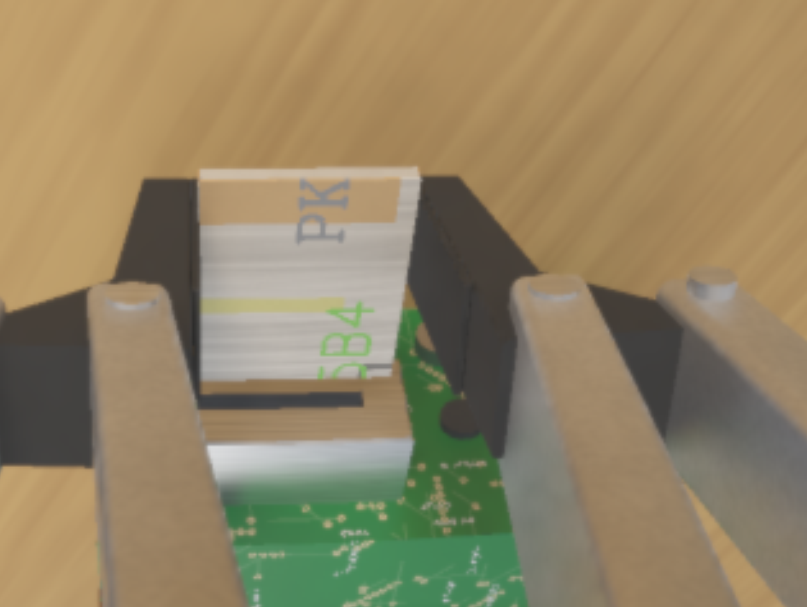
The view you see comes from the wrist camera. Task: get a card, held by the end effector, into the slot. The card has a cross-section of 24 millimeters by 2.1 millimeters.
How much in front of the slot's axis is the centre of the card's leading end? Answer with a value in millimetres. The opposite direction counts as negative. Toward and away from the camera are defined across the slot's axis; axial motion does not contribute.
6.5
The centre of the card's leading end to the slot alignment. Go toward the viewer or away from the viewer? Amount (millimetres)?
6.5 mm away
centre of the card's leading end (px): [293, 373]
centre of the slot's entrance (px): [271, 401]
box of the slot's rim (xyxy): [179, 391, 364, 409]
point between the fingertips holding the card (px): [301, 225]
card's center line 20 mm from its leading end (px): [303, 255]
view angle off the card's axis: 42.4 deg
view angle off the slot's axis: 41.0 deg
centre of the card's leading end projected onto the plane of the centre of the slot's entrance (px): [287, 439]
